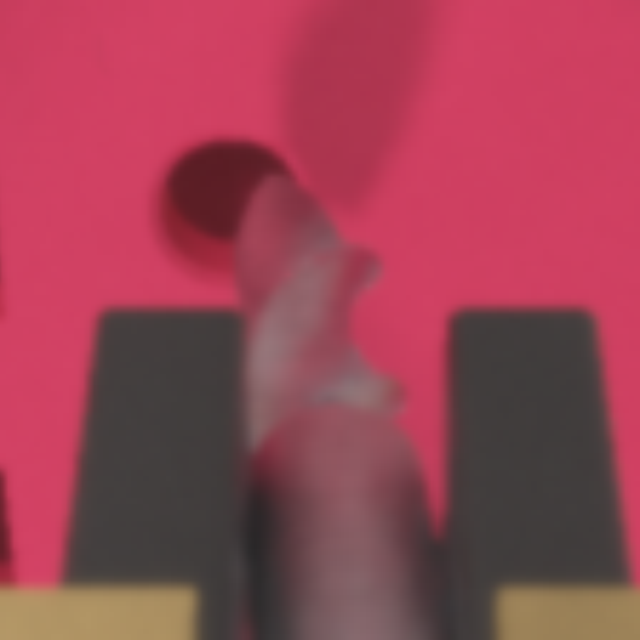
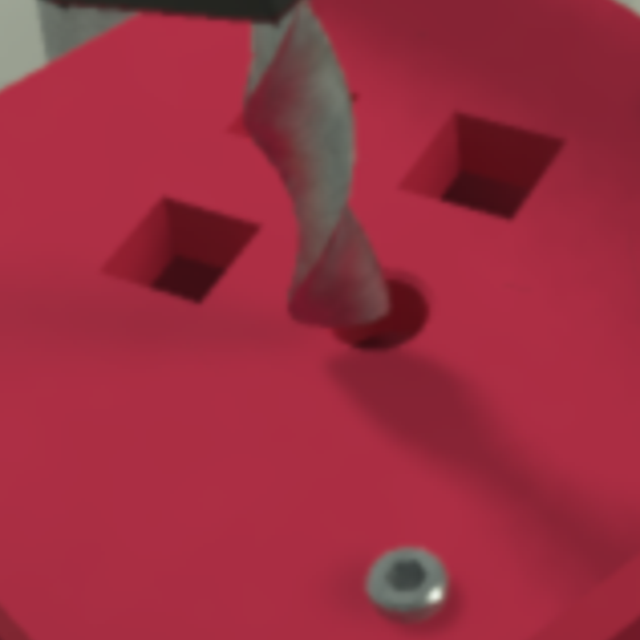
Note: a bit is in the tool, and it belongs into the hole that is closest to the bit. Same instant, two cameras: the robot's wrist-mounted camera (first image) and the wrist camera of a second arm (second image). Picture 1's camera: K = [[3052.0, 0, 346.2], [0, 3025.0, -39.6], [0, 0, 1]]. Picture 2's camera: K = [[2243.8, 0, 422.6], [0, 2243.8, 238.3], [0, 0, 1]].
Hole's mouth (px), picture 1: (230, 209)
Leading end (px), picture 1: (304, 235)
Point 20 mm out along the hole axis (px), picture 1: (216, 321)
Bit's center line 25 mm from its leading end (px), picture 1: (322, 385)
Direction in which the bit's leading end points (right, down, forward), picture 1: [-0.05, -0.21, 0.98]
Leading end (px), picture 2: (339, 310)
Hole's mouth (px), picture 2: (378, 308)
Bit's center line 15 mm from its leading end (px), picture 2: (310, 176)
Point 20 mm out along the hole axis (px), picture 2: (349, 123)
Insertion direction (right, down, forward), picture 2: [0.09, 0.73, 0.68]
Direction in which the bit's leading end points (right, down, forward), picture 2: [0.12, 0.69, 0.71]
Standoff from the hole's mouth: 3.5 mm
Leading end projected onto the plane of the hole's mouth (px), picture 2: (344, 340)
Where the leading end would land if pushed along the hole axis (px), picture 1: (304, 217)
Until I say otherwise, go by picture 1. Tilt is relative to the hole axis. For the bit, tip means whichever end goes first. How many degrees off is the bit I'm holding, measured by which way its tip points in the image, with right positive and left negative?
-3°
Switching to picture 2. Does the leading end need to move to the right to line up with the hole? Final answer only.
Yes
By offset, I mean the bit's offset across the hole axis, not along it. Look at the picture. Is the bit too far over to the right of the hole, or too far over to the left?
left
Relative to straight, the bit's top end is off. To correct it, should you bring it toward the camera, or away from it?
away
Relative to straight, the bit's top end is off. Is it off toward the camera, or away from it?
toward
